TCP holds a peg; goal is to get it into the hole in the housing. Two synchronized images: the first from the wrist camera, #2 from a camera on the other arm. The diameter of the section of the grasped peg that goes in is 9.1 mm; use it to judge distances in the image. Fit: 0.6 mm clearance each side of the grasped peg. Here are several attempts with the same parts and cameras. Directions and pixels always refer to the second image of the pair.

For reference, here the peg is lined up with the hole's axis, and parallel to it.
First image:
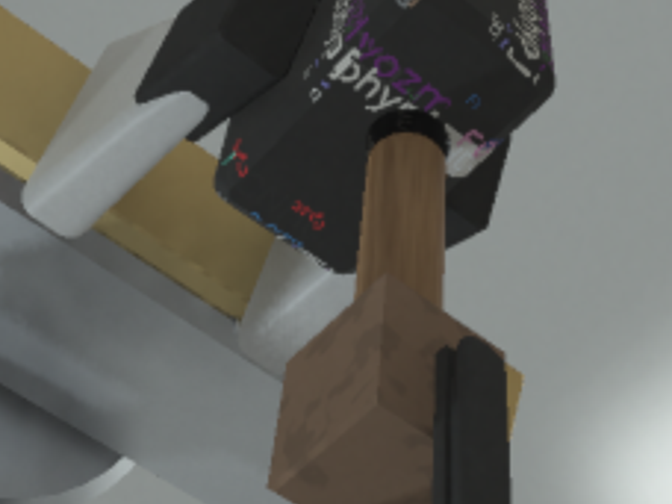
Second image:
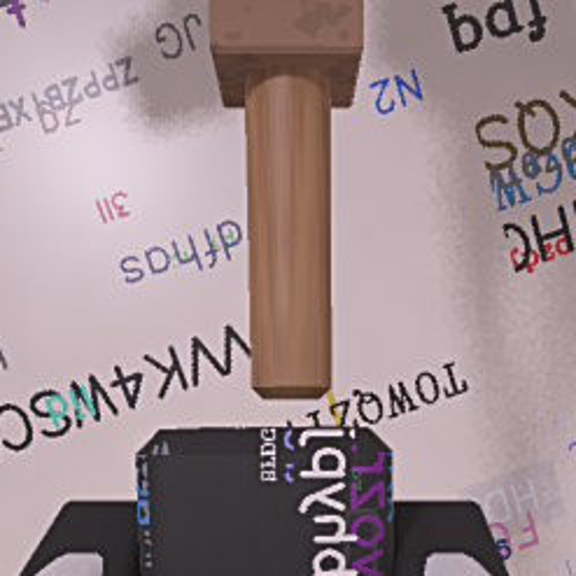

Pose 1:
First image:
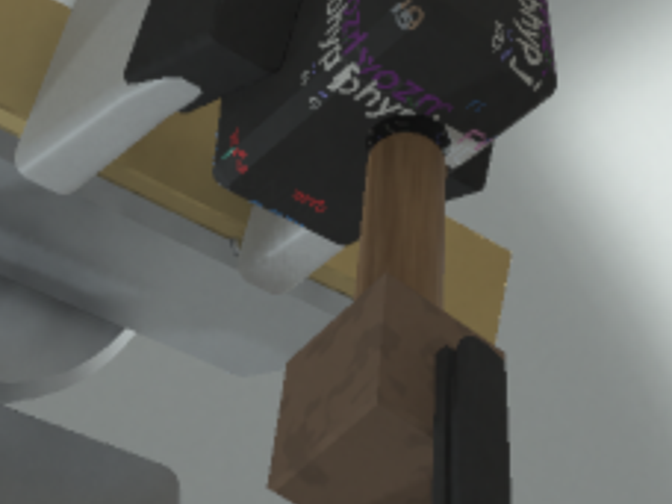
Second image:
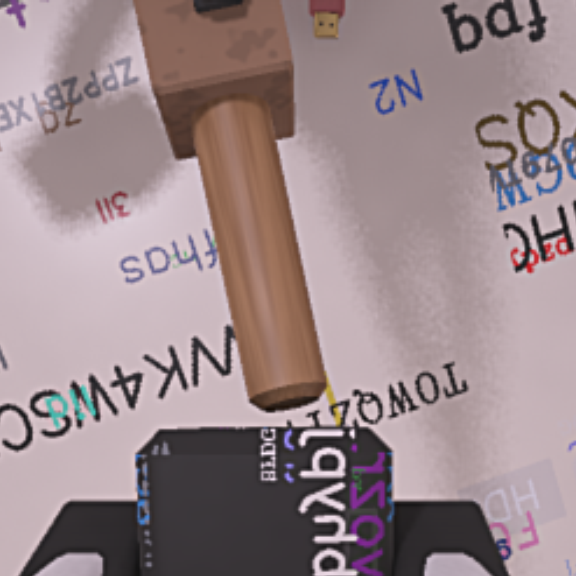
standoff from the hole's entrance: 2.5 mm

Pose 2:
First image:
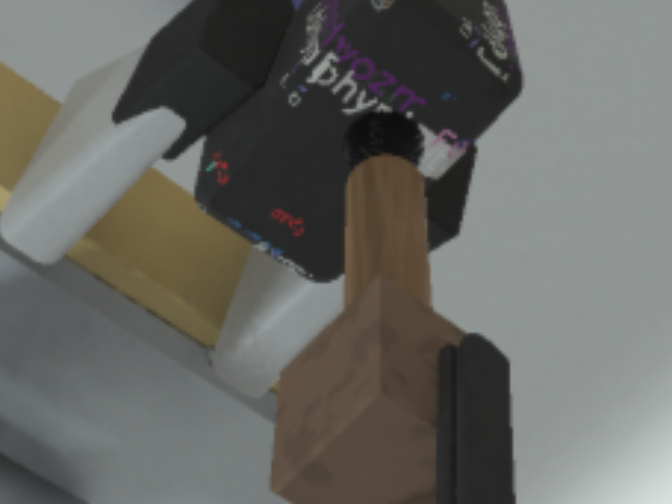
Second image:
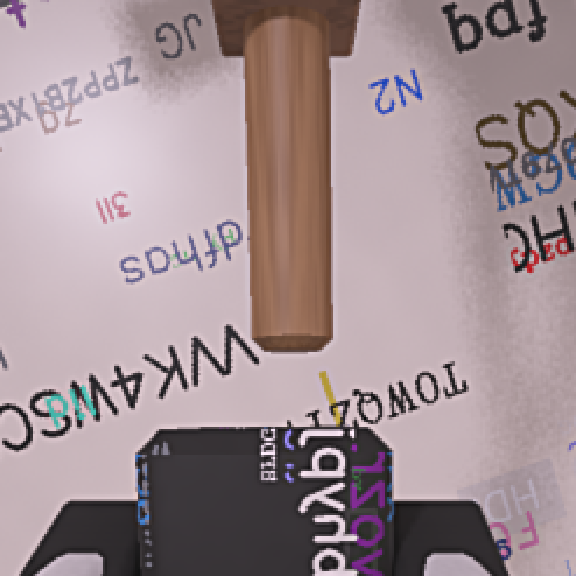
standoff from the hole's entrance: 8.3 mm

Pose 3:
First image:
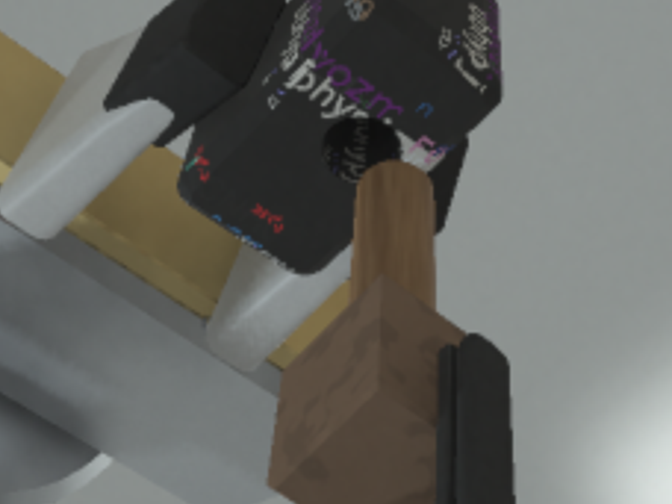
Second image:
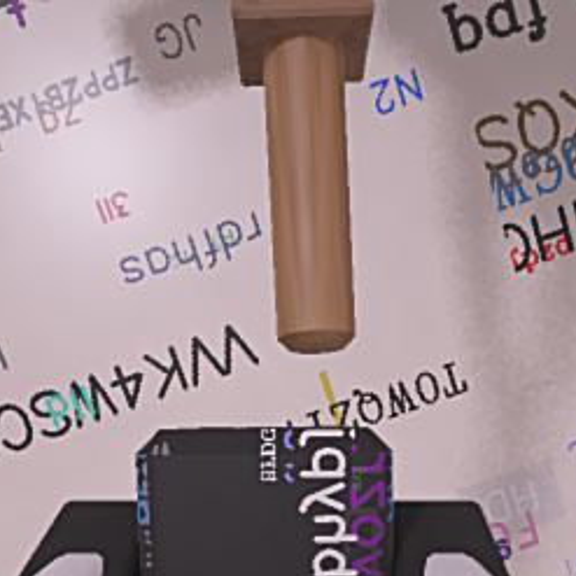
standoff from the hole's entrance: 8.8 mm

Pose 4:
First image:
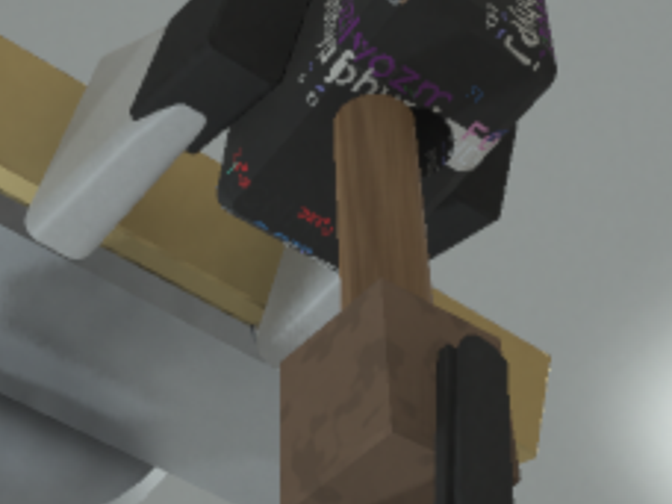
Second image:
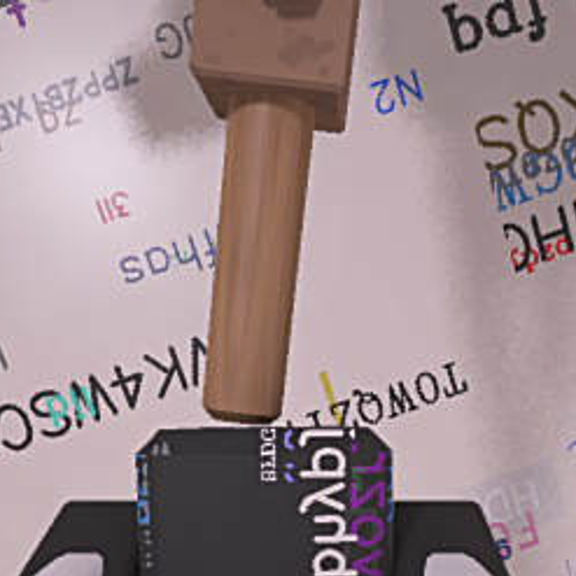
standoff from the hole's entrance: 0.6 mm

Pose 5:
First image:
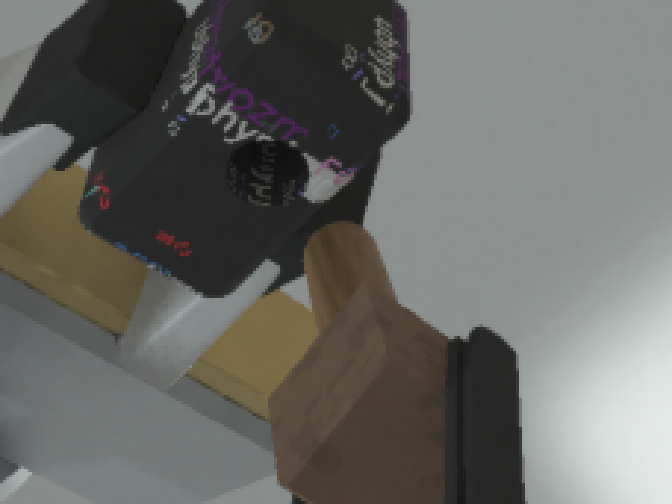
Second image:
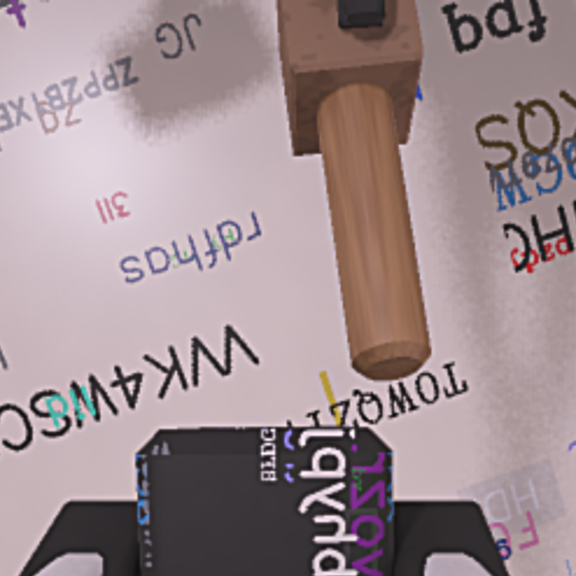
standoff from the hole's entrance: 6.2 mm
